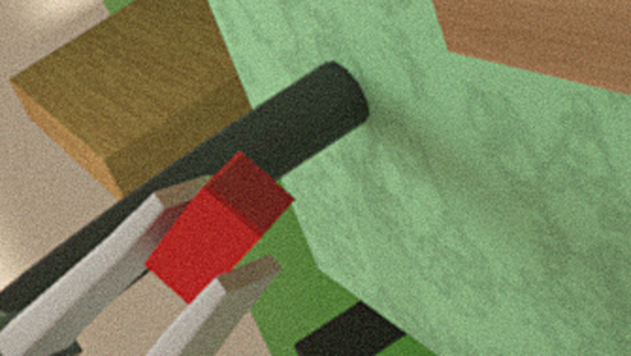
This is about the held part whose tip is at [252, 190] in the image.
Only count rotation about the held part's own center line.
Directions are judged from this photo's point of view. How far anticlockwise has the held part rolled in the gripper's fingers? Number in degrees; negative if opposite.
17

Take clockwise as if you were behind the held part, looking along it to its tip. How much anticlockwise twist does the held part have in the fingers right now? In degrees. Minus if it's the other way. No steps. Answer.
-17

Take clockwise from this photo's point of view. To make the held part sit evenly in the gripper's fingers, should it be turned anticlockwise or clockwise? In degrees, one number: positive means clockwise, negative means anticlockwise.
17

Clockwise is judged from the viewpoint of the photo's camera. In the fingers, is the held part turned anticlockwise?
yes
